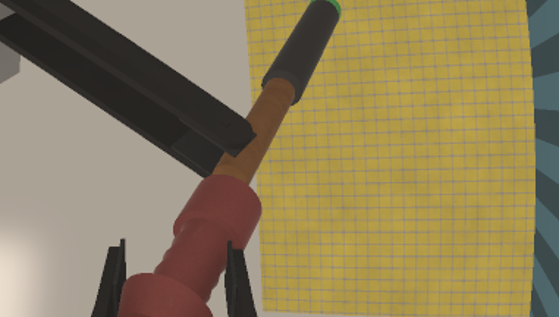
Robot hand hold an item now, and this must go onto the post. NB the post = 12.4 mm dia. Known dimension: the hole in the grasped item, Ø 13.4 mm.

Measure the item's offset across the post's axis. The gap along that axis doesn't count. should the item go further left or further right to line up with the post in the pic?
further left
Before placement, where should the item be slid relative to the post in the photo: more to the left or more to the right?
It should be slid more to the left.
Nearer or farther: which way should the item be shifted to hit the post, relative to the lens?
Farther
